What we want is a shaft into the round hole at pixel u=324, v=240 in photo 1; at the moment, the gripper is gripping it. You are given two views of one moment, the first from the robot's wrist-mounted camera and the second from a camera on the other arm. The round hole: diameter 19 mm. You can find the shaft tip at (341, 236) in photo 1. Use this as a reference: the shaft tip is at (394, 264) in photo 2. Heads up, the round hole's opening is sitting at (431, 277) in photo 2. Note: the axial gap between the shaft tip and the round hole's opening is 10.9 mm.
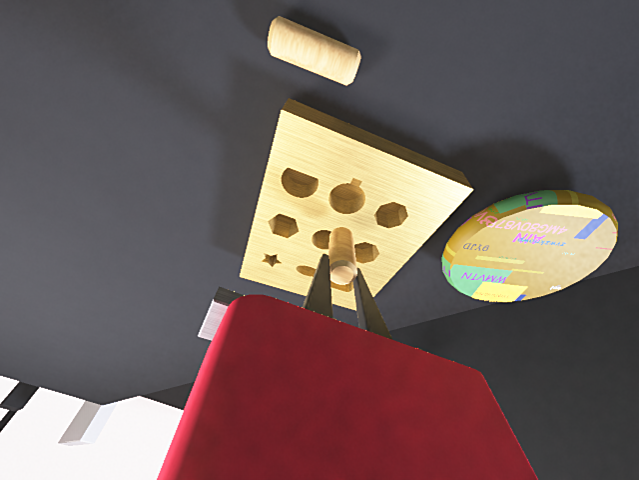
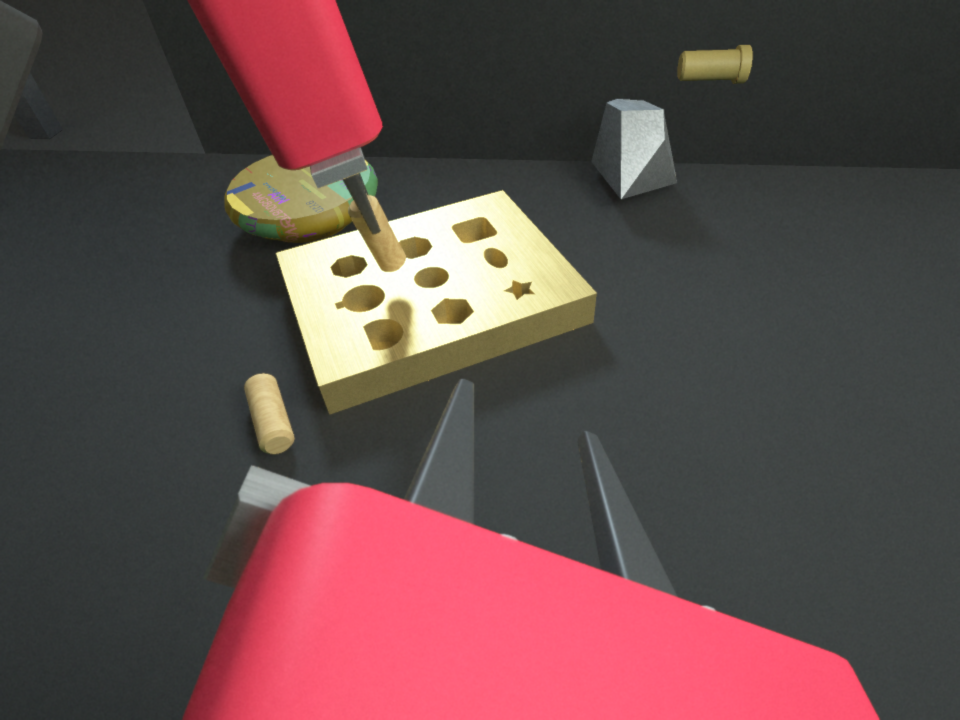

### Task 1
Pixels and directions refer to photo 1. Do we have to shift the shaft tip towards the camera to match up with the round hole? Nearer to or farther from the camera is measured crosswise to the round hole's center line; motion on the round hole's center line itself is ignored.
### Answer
No

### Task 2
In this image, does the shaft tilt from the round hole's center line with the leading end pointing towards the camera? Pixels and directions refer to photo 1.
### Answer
No

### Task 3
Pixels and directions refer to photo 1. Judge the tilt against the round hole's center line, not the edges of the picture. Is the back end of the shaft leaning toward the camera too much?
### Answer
Yes

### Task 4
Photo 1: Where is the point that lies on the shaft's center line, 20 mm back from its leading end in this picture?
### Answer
(341, 252)

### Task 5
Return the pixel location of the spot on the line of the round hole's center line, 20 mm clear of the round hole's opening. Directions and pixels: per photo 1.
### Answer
(322, 261)

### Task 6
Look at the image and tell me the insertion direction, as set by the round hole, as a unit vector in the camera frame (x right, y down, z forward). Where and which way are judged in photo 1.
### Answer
[0.09, -0.68, 0.73]

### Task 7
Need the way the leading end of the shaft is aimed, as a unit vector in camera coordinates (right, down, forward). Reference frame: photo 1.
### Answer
[0.06, -0.47, 0.88]

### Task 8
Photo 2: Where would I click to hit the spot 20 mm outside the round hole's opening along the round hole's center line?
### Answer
(426, 245)

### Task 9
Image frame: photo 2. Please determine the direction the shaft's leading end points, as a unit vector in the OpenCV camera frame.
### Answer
[0.25, 0.55, 0.80]

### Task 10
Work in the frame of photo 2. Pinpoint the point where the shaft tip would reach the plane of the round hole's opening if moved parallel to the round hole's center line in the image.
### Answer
(397, 281)

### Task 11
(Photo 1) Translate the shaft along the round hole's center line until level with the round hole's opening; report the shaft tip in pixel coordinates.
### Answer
(341, 225)

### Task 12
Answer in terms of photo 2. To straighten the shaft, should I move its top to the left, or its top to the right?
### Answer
Top to the right

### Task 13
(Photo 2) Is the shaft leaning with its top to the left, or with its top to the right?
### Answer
Top to the left
